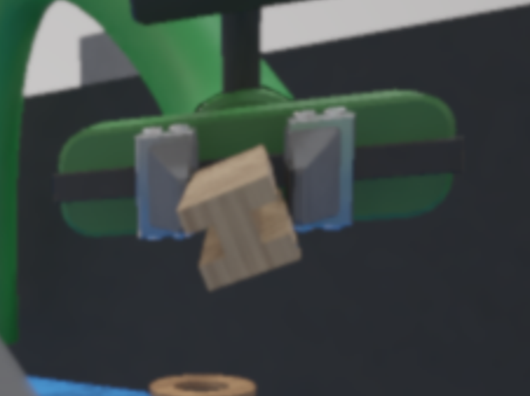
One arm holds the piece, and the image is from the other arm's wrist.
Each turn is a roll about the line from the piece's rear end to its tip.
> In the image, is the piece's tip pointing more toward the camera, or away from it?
toward
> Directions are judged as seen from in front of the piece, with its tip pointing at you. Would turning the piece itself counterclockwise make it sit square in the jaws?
no
